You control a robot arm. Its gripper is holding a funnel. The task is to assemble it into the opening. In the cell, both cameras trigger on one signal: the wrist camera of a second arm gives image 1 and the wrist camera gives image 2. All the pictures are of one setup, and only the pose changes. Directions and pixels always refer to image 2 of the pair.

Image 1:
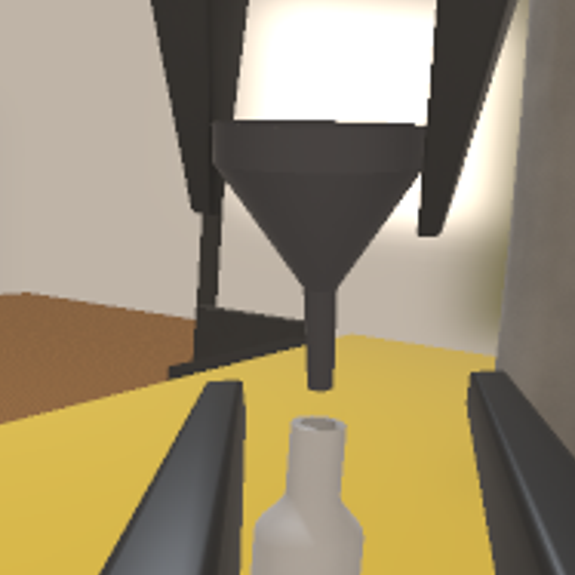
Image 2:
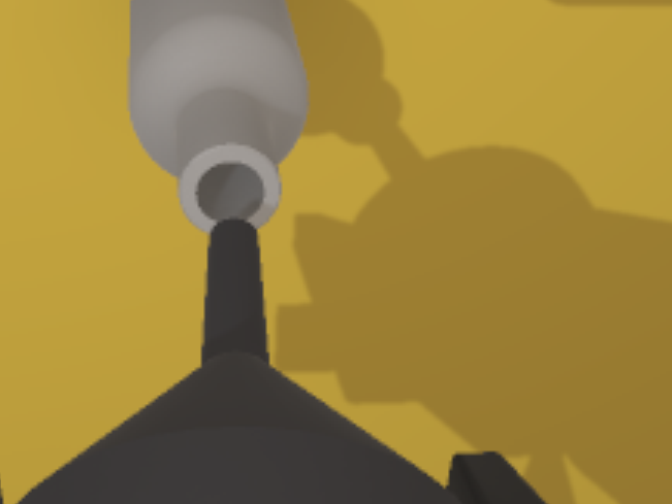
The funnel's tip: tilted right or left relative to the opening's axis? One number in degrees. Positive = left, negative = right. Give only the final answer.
-4.0
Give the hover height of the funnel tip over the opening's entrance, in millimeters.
11

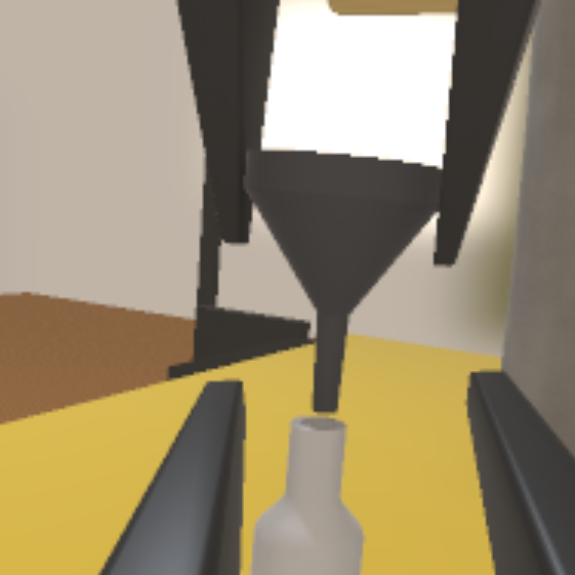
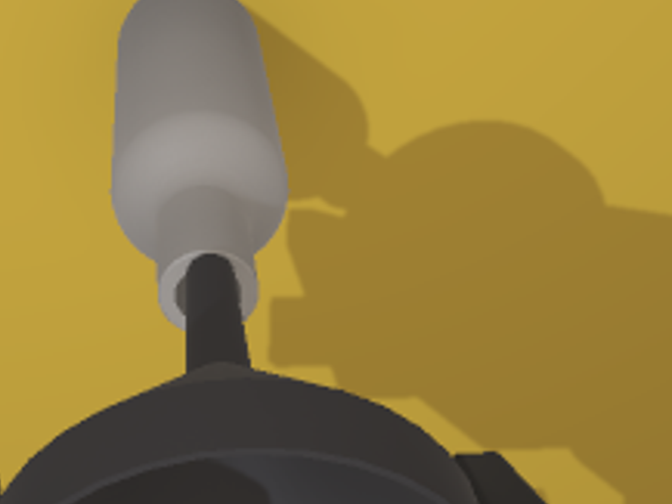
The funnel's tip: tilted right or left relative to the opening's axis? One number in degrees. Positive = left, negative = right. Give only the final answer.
0.0
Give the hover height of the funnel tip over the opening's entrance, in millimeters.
2

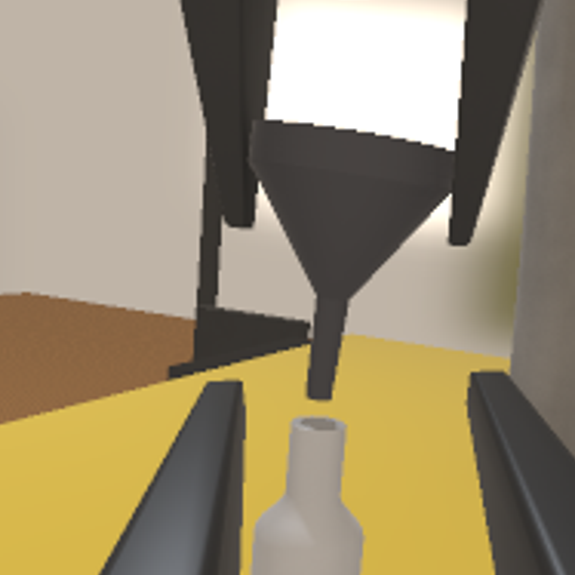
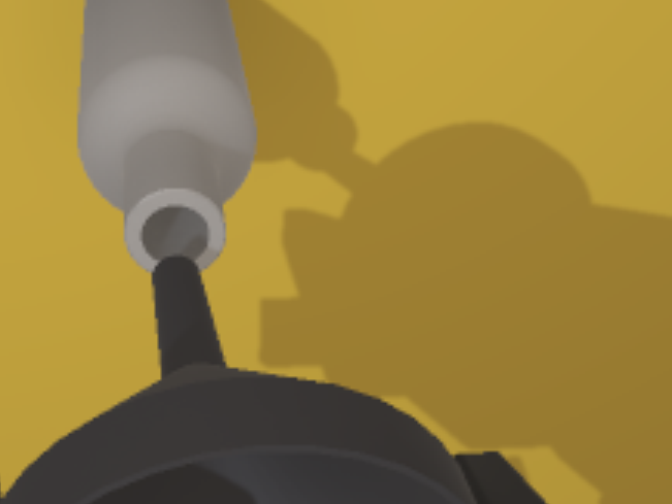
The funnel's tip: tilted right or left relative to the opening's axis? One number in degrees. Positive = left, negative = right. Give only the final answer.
3.3
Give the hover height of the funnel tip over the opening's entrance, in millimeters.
8
